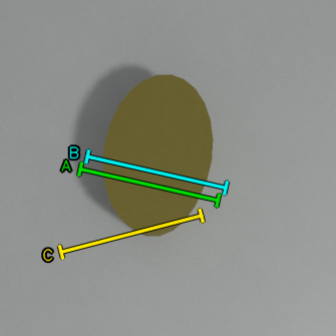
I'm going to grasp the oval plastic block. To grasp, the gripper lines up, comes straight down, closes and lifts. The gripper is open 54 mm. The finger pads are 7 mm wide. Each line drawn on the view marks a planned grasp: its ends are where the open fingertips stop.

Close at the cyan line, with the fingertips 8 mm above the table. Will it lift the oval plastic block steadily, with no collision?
Yes
